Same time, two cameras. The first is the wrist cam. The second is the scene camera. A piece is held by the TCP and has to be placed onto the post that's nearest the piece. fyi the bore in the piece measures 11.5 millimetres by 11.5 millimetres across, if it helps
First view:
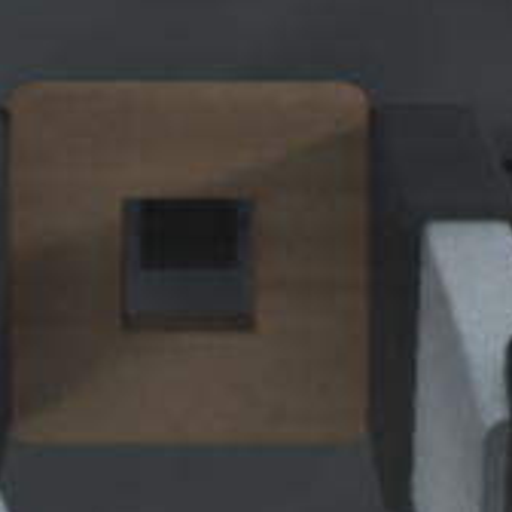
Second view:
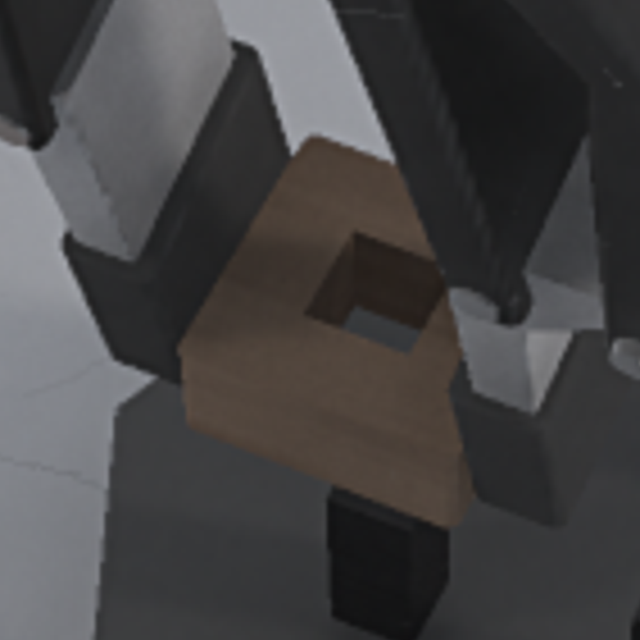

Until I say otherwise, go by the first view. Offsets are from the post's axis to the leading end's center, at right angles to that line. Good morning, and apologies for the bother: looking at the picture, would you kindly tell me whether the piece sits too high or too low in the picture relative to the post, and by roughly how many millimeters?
Too low, by 0.7 mm
